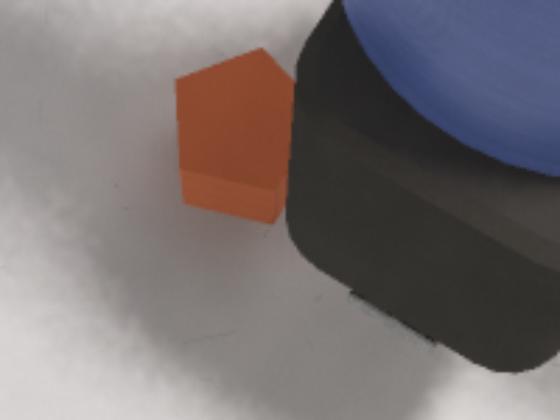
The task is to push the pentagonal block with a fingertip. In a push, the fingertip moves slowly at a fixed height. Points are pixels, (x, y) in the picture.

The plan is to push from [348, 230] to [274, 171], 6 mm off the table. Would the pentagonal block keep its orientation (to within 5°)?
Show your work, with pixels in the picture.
In the picture, it goes mostly left.
The center of mass is at [243, 137]. Projected to the push's height, it's at [243, 147].
The push's line passes through the center of mass.
Pushing left, through the center of mass, slides it with almost no turn.
Answer: Yes.
